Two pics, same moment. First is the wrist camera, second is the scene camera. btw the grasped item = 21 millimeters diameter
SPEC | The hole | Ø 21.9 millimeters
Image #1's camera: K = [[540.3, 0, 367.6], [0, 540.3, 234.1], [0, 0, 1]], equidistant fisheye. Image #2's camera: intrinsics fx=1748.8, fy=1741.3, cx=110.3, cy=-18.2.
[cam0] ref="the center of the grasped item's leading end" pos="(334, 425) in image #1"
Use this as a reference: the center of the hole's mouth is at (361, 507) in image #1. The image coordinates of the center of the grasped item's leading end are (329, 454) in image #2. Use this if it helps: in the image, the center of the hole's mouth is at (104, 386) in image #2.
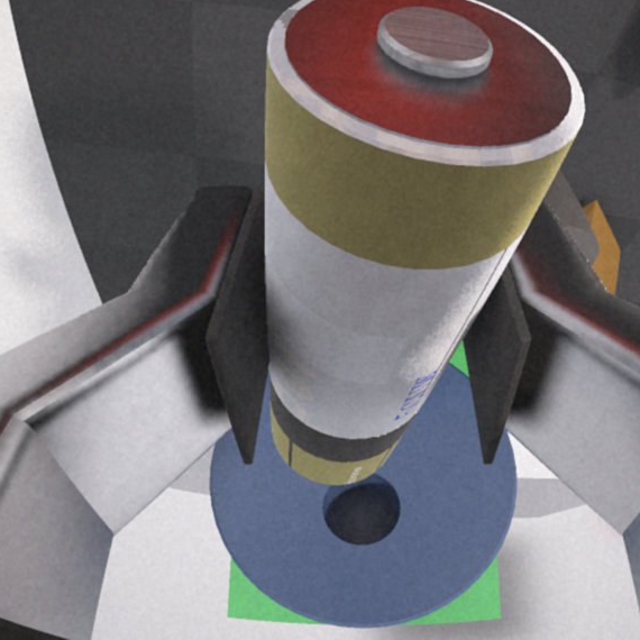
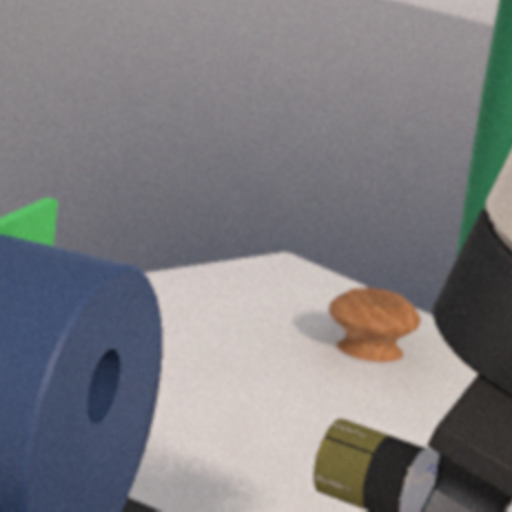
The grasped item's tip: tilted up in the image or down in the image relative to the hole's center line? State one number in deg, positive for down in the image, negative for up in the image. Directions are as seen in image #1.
1
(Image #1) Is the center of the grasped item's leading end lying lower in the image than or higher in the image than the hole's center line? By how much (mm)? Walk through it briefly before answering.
Tip at (334, 425), hole at (361, 507)
Gap along the axis ≈ 67.3 mm
Pushed straight in, it lands at (347, 496)
Its miss has a component of 11.7 px up in the image
Scale that way ≈ 3.38 px/mm
Offset = 11.7 / 3.38 = 3.5 mm
So: Higher, 3.5 mm
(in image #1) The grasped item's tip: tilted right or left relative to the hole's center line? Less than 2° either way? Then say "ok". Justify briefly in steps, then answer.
Tip at (334, 425)
50 mm back along its center line: (383, 242)
If it were straight, that would be at (303, 248)
The difference has a component of 79.5 px right
At about 11.28 px/mm, that's 79.5 / 11.28 = 7.0 mm
Its rear end leans asin(7.0 / 50) = 8° that way, so its tip points left
So: Left
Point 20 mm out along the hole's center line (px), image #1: (360, 495)
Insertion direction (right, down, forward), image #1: [0.00, 0.62, 0.79]
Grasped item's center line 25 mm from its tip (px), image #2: (414, 485)
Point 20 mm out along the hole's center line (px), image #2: (167, 403)
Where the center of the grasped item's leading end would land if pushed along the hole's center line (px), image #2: (108, 393)
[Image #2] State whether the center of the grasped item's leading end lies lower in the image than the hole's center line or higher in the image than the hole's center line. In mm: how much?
Lower, 1.7 mm
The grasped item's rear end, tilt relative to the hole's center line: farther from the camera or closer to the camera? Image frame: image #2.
Closer
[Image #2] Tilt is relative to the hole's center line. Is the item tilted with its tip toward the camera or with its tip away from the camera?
It's tilted 7° with its tip away from the camera.
